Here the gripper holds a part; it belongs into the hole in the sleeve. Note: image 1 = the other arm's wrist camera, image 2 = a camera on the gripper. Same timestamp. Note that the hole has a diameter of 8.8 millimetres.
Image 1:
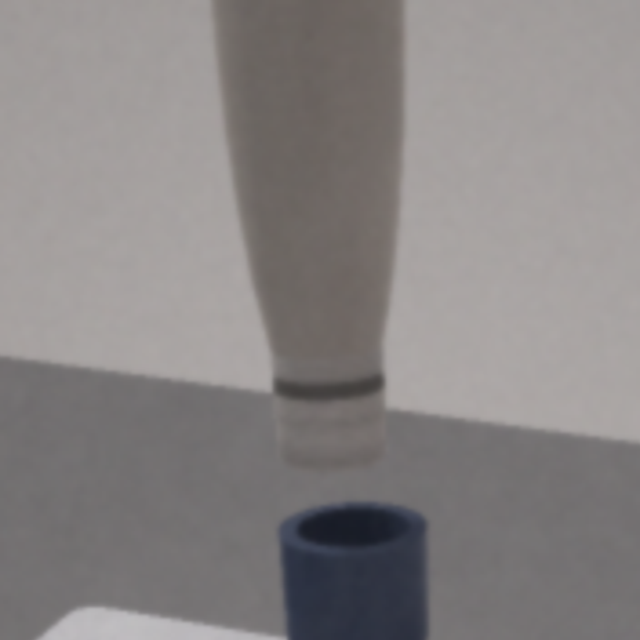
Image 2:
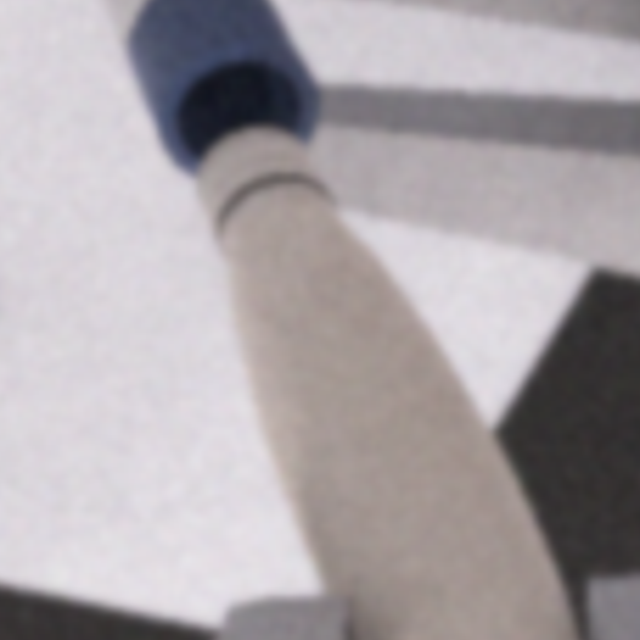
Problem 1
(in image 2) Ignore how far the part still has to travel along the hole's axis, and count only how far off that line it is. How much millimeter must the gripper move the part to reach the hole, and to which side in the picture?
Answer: 1 mm to the right
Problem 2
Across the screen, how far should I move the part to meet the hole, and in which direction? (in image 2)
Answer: 1 mm to the right
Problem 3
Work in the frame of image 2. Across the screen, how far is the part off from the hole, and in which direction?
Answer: 1 mm to the left
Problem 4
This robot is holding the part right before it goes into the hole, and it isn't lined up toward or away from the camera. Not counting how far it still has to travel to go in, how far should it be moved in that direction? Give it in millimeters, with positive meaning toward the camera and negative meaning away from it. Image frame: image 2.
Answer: +1 mm
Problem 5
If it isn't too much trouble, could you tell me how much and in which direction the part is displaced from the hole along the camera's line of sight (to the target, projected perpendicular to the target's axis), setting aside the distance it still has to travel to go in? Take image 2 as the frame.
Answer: 1 mm away from the camera
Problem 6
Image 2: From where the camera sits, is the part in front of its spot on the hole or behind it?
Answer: behind
